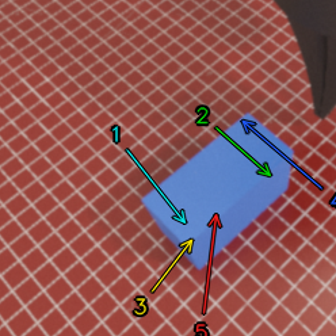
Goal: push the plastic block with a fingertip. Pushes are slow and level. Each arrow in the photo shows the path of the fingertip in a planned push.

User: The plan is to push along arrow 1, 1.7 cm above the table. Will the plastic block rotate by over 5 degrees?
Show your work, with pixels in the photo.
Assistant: The push goes from (127, 150) to (184, 222).
In the photo, it goes mostly down.
The center of mass is at (222, 193).
The push's line passes left of the center of mass.
Pushing down, left of the center of mass, turns it counterclockwise.
Answer: Yes
